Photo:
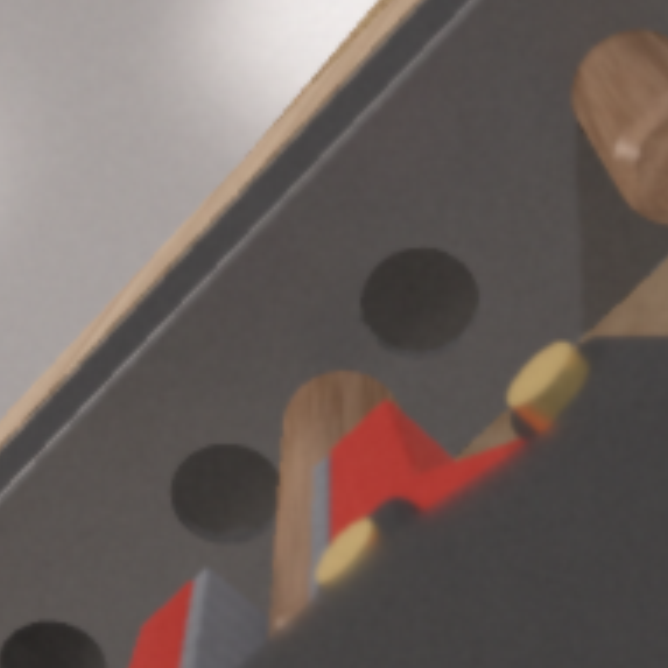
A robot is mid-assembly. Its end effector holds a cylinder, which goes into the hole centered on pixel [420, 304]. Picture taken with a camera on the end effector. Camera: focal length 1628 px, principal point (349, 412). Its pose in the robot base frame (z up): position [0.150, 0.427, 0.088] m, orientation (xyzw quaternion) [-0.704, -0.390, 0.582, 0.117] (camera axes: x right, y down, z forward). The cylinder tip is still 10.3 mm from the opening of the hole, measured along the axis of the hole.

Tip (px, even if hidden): (343, 420)
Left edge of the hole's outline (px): (360, 310)
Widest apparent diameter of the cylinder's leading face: 87 px
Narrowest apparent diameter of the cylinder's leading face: 79 px
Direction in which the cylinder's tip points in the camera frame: [-0.01, -0.39, 0.92]
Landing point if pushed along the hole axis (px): (342, 377)

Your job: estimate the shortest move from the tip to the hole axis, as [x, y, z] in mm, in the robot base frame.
[0.0, 10.9, -0.3]

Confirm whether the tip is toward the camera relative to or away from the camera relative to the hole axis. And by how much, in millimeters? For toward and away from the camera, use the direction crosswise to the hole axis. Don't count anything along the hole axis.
Away, 7 mm

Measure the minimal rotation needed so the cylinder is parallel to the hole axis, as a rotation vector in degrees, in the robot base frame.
[0, 1, -1]

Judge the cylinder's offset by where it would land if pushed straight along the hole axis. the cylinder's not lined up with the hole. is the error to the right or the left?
to the left

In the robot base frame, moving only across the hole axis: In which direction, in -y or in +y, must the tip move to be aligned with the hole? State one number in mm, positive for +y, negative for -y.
11
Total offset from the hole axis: 11 mm
